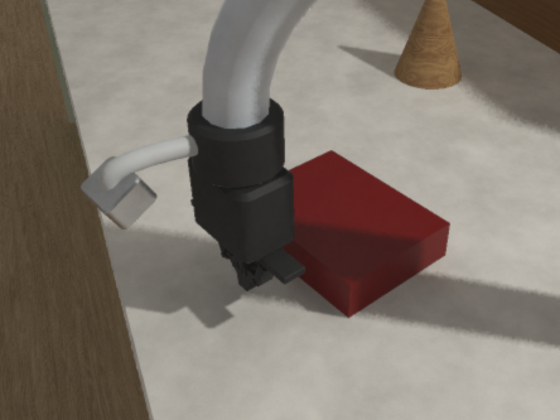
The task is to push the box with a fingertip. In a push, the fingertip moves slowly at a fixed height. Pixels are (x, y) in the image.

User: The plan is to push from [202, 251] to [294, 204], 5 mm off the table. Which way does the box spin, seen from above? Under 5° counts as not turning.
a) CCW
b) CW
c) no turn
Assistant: b
